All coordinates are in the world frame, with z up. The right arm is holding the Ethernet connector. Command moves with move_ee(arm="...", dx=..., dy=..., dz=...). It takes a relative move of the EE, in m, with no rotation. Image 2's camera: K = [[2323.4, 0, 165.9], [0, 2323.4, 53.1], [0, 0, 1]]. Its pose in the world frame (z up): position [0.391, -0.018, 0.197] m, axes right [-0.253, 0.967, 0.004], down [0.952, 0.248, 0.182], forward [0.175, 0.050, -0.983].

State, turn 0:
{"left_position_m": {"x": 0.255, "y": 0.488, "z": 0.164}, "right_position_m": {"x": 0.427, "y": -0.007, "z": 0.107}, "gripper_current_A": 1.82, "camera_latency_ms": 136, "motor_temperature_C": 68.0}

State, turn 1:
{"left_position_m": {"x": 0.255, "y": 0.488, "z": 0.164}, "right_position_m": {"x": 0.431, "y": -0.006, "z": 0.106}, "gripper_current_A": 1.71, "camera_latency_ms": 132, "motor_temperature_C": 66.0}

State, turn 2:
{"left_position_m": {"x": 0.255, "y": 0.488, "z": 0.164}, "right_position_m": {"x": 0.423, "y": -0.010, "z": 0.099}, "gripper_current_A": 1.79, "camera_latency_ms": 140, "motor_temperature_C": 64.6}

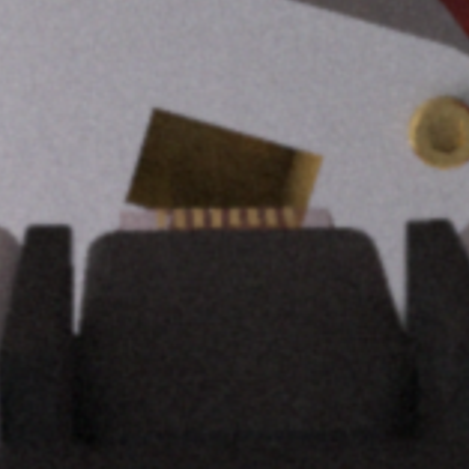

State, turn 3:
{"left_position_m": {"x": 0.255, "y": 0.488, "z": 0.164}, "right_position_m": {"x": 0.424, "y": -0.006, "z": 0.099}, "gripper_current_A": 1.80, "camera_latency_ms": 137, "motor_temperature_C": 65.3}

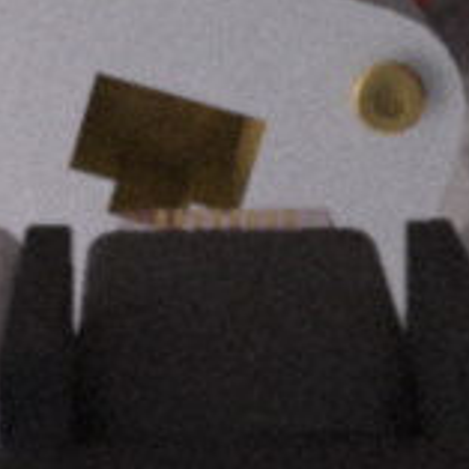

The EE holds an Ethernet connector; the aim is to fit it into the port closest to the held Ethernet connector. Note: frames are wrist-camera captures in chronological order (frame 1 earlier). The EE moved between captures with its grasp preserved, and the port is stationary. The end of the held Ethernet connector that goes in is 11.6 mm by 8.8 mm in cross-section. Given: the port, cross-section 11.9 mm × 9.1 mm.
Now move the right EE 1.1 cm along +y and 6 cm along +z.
move_ee(arm="right", dx=0.000, dy=0.011, dz=0.060)
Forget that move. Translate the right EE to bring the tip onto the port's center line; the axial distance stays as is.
move_ee(arm="right", dx=0.000, dy=-0.003, dz=0.000)
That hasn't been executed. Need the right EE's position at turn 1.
{"x": 0.431, "y": -0.006, "z": 0.106}
